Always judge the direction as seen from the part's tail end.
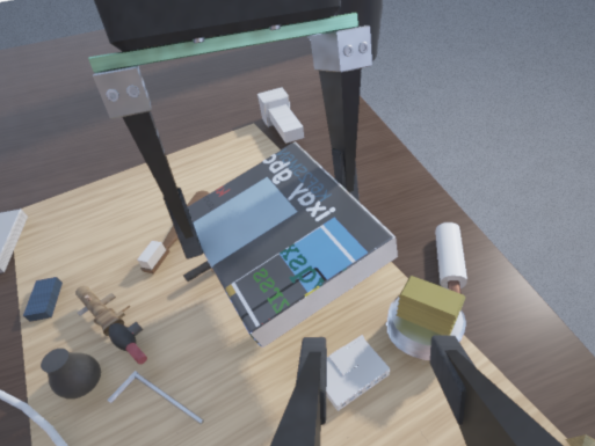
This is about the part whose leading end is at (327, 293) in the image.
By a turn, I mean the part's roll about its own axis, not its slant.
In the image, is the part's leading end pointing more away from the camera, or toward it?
Toward
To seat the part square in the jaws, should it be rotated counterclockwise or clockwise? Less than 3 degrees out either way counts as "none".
Counterclockwise
